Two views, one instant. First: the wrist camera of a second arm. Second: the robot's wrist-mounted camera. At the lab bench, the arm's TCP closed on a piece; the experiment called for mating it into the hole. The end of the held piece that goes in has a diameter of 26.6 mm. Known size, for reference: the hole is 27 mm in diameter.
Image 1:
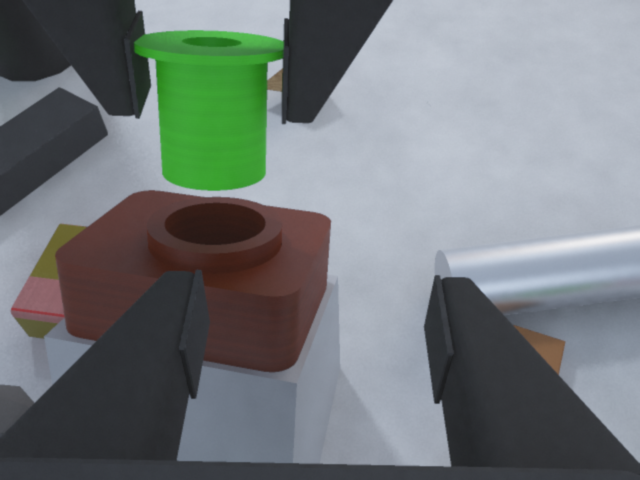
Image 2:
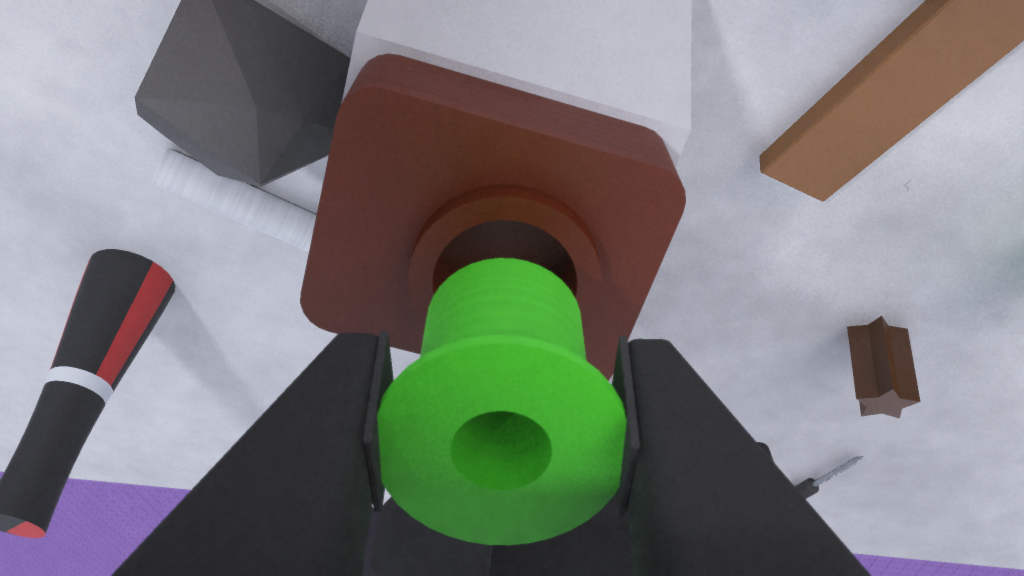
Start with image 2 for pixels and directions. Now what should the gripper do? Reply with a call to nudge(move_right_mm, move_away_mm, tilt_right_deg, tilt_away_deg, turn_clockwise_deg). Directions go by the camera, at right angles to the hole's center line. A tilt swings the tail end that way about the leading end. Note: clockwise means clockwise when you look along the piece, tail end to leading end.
nudge(0.0, 0.1, 0, 0, 0)
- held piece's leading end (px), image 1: (214, 171)
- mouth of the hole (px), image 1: (215, 222)
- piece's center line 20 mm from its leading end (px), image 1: (213, 94)
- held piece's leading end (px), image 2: (503, 326)
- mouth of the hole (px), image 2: (504, 286)
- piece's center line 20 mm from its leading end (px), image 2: (502, 397)
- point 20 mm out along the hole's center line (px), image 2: (503, 345)
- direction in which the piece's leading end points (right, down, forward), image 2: [0.01, -0.49, 0.87]
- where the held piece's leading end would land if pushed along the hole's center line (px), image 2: (504, 285)
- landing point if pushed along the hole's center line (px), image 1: (215, 222)
